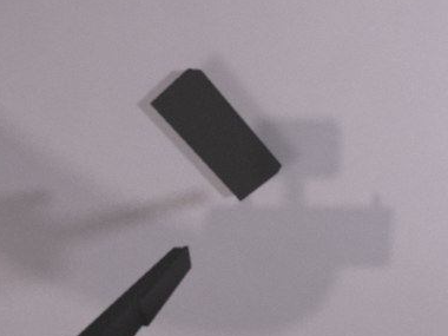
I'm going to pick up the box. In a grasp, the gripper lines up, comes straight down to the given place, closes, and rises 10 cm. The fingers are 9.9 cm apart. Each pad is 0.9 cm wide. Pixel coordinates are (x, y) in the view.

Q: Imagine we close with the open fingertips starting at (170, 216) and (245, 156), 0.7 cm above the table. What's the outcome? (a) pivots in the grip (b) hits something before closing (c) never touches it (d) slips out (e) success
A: b
